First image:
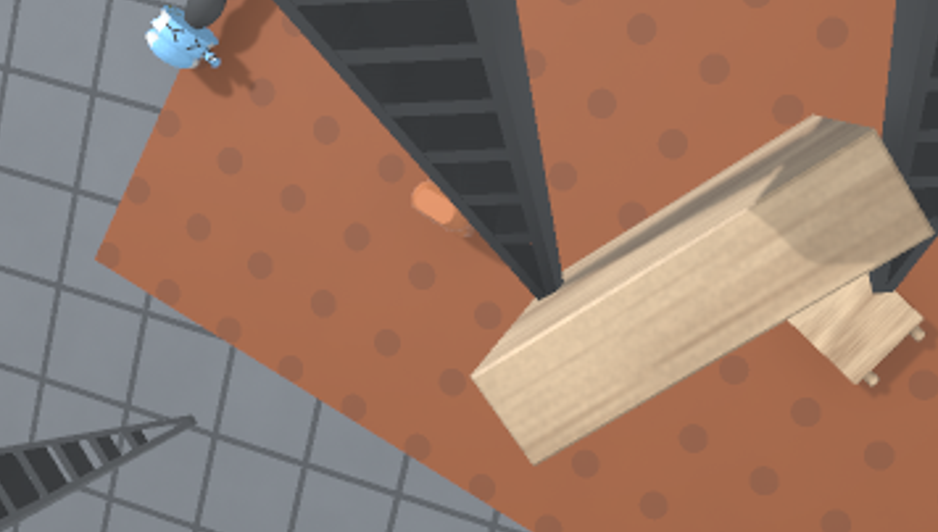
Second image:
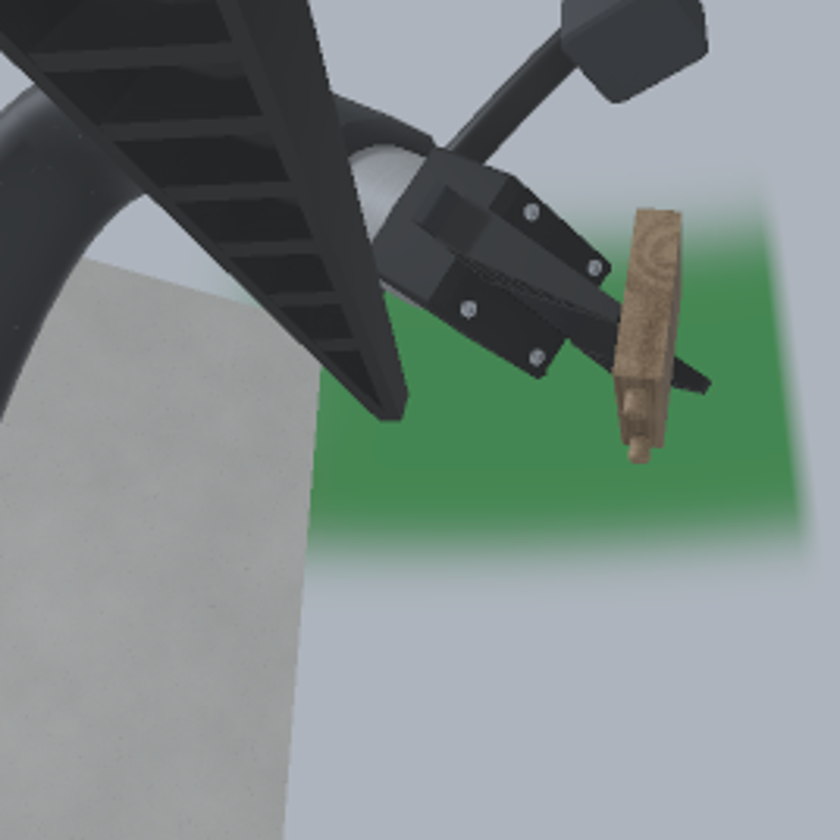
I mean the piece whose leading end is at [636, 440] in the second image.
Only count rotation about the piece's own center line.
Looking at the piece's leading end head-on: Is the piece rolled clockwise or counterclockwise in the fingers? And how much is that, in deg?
Clockwise, 30°

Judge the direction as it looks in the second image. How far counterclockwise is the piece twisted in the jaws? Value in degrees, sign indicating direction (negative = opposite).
-30

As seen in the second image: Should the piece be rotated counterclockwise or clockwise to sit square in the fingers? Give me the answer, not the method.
Counterclockwise

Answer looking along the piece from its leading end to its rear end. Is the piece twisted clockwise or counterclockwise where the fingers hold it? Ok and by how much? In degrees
Clockwise, 30°
